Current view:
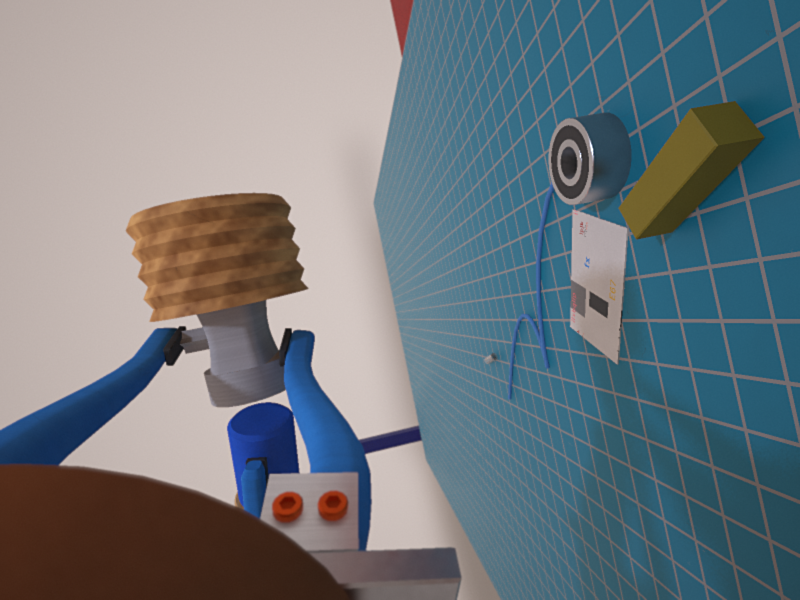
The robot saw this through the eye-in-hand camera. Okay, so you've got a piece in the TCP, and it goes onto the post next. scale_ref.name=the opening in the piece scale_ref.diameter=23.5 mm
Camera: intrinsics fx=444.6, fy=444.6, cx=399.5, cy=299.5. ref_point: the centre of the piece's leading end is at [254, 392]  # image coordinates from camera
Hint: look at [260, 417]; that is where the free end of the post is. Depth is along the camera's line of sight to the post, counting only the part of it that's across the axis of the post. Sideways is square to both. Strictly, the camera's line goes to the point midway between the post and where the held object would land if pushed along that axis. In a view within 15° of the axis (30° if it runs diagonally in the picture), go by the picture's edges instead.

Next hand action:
Tilt the piece's back end 5° right and 17° towards the camera, pivoting on its leading end. Shift the piece 1 mm right and 2 mm towards the camera. Then slide it straight on.
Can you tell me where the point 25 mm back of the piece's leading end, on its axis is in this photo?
[237, 319]
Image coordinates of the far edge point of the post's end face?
[258, 403]
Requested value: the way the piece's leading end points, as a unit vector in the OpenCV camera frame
[0.19, 0.98, 0.10]
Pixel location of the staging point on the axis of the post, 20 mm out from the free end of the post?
[253, 365]
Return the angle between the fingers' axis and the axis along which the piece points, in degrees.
111
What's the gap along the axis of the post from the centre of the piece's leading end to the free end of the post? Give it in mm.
9 mm
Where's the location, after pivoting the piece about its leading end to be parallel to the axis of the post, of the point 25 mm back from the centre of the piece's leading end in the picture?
[244, 323]
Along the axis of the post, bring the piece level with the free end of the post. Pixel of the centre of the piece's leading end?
[257, 415]
